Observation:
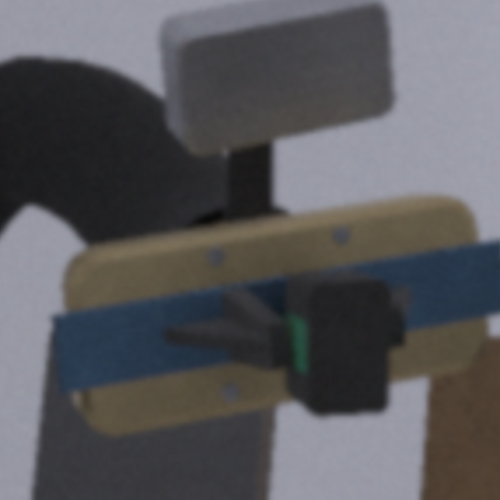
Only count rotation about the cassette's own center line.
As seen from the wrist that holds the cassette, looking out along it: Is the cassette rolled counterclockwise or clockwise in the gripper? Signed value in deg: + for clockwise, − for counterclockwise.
-7.3
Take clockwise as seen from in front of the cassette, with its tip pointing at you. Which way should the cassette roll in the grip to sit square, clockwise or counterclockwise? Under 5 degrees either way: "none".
Counterclockwise
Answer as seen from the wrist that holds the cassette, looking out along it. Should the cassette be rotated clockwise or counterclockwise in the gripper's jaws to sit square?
Clockwise
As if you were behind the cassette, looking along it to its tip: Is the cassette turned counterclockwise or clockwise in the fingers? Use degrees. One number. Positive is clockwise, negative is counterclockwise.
-7.3
